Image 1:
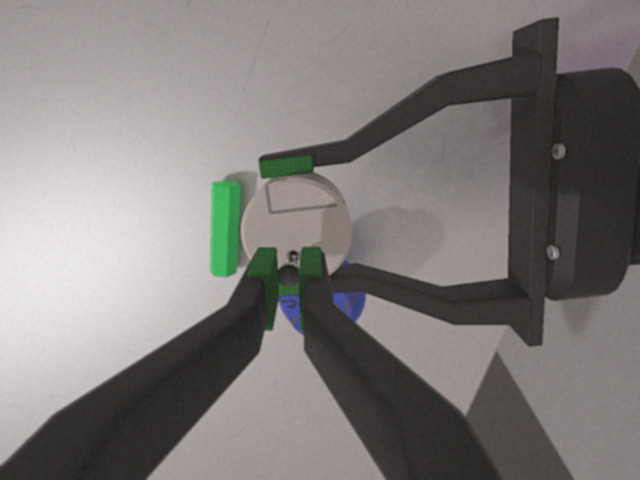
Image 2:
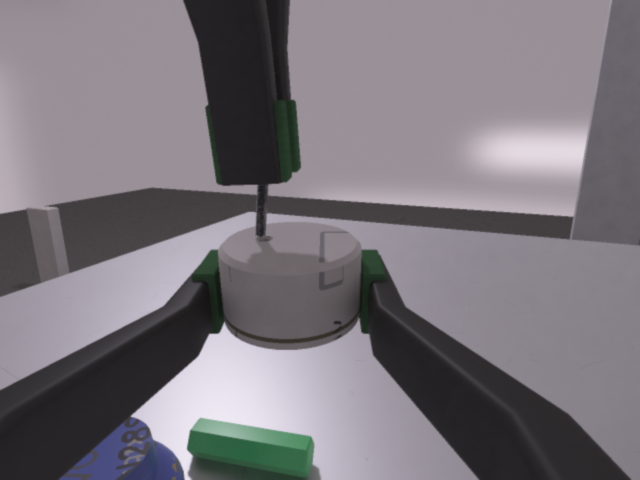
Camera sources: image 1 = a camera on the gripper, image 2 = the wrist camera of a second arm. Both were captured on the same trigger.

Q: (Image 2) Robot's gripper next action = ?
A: Swing the grasped bolt's rear end 5.8 degrees left, pivoting on its tip. Move the grasped bolt 1.0 mm right. Then guide it straight in.
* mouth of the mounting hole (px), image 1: (293, 255)
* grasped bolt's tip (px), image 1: (293, 259)
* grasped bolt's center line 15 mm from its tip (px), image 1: (290, 271)
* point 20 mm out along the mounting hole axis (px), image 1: (289, 278)
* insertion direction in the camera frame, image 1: [-0.01, -0.30, 0.96]
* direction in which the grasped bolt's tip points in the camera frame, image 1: [-0.01, -0.19, 0.98]
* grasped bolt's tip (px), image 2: (260, 235)
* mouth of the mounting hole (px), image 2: (264, 238)
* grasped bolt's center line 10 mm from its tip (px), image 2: (262, 198)
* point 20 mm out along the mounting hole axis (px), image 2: (260, 162)
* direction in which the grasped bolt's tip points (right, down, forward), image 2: [-0.10, 0.93, 0.35]
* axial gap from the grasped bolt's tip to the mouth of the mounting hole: 1.0 mm
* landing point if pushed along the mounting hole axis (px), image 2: (260, 238)
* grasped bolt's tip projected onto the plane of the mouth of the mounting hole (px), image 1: (293, 258)
